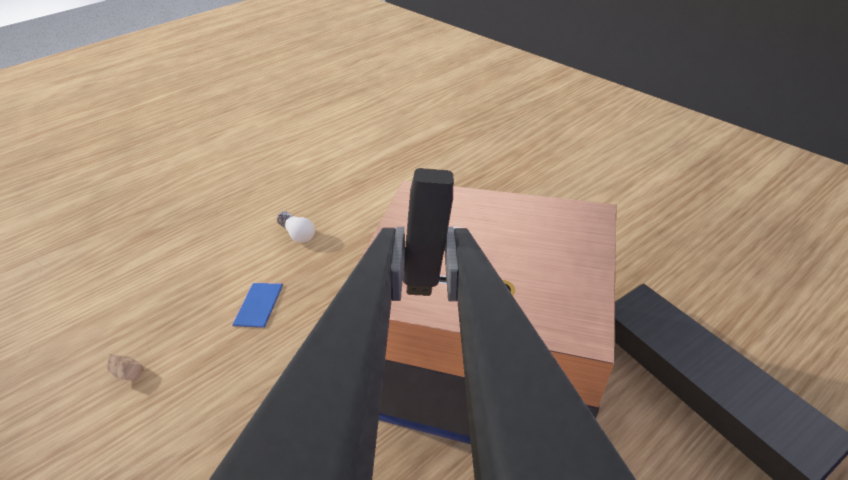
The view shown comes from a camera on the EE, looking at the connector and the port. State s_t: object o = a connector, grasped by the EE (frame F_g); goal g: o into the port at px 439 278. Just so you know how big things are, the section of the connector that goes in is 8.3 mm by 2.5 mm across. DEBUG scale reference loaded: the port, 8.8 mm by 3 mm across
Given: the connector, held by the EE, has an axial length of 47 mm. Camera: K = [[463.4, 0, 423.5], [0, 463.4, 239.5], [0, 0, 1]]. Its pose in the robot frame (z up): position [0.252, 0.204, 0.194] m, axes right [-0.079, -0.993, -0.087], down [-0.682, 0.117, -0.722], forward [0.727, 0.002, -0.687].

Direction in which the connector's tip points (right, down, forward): [-0.09, 0.70, 0.71]
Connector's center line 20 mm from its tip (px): [424, 250]
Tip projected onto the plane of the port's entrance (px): [426, 346]
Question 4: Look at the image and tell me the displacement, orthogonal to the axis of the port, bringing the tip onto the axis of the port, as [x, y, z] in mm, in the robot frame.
[32.0, -7.9, 0.0]
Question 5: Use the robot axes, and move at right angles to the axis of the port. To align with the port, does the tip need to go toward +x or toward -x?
+x
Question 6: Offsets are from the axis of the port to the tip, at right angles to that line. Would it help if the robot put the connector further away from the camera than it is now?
Yes
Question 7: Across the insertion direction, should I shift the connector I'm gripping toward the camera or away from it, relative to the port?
I should shift it away from the camera.
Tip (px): [418, 292]
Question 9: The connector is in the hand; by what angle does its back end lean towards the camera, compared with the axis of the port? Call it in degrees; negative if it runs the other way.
3
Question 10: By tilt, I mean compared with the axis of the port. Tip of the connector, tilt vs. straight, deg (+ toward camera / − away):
-3°
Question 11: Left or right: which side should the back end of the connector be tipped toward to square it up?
Left
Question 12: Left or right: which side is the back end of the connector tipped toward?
Right
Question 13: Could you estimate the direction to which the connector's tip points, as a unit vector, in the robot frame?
[0.05, 0.17, -0.98]
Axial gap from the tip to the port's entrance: 30.4 mm
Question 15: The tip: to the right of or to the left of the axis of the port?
Left
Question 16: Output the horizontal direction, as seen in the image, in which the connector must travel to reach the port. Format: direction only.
right
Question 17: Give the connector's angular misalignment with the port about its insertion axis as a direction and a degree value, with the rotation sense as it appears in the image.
anticlockwise 17 deg
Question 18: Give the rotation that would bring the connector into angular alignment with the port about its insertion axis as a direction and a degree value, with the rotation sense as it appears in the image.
clockwise 17 deg
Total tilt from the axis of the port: 10 degrees
